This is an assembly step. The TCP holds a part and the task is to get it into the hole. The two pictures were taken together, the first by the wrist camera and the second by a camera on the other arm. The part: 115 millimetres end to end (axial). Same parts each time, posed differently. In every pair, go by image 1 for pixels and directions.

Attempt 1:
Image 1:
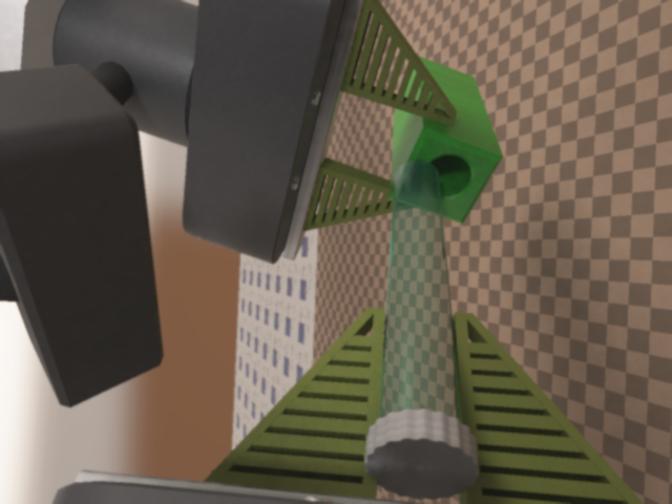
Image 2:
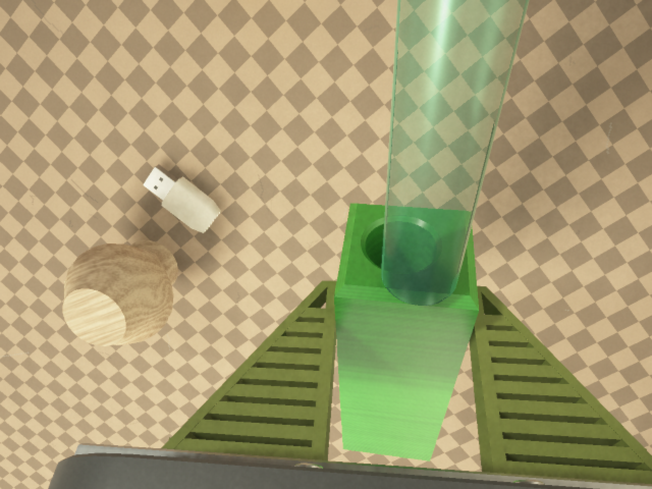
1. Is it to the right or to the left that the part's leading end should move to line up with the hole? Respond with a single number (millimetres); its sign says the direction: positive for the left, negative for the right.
-11
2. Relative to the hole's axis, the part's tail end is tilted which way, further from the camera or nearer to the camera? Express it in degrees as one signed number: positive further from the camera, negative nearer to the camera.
0
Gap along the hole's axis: 1 mm

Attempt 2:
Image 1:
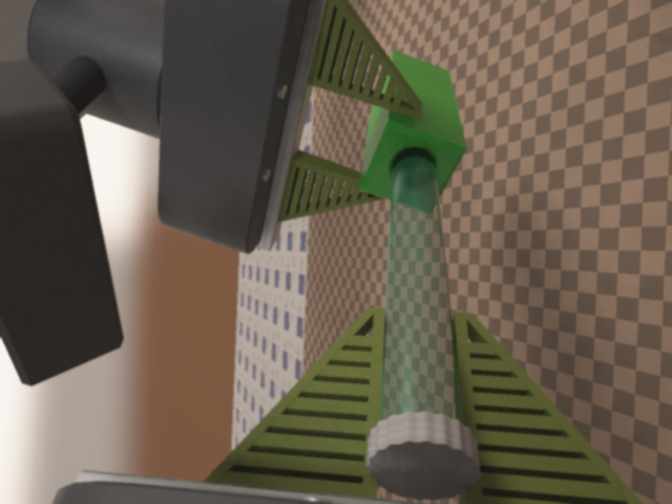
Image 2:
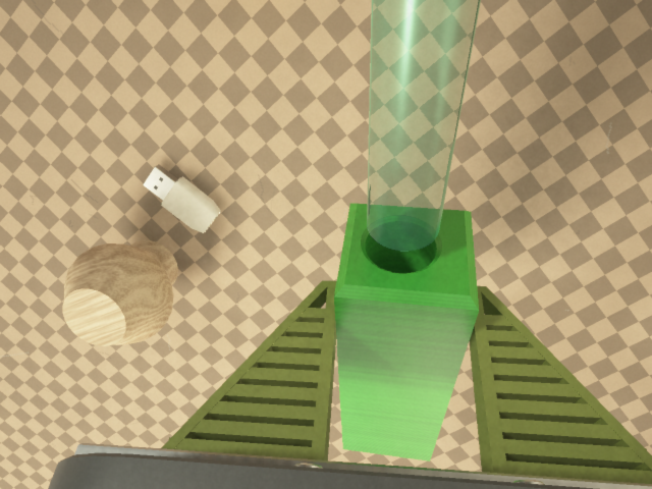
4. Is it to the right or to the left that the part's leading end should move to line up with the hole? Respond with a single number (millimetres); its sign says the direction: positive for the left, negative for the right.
0
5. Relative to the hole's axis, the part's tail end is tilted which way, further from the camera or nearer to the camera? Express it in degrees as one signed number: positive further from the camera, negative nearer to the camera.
0
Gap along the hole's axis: 5 mm
